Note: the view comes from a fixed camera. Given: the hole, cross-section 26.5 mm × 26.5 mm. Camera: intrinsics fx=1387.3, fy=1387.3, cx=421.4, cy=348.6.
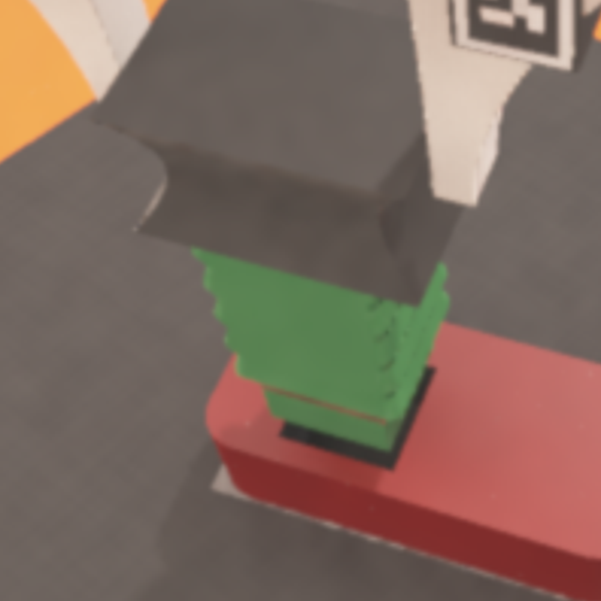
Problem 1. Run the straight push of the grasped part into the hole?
Yes. It's lined up and straight, so slide it straight in.
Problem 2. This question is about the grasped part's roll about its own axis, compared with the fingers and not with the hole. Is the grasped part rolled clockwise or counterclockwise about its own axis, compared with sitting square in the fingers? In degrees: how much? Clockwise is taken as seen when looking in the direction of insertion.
0°
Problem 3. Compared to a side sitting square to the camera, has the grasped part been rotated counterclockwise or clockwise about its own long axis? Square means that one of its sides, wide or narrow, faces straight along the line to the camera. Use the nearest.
clockwise
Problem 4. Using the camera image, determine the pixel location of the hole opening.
(358, 401)
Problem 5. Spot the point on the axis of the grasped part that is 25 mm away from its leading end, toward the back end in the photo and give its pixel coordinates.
(339, 318)
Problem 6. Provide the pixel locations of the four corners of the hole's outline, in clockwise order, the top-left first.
(324, 335), (437, 367), (393, 472), (276, 436)
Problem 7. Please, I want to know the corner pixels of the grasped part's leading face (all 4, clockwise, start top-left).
(322, 321), (430, 351), (388, 450), (276, 417)
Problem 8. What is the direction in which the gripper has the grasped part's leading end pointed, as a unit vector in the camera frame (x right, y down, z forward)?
[0.07, 0.53, 0.85]
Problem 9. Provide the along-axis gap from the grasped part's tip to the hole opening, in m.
0.007
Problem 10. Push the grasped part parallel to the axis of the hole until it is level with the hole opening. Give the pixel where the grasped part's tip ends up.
(358, 401)
